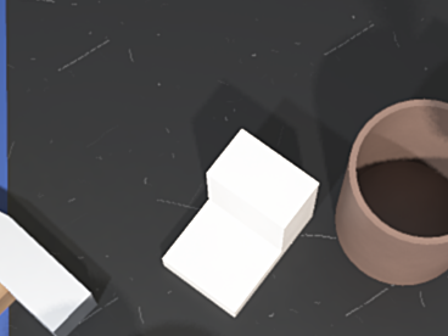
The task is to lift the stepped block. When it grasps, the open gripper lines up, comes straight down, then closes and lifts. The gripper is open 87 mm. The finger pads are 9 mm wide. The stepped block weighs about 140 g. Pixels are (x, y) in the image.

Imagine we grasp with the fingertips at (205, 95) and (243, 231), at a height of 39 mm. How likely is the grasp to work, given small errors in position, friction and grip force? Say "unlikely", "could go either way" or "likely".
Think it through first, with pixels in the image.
Way in: clear.
The fingers overlap it by 26 mm from their tips.
They meet a corner or a slope.
That's too steep for friction to hold.
Answer: unlikely
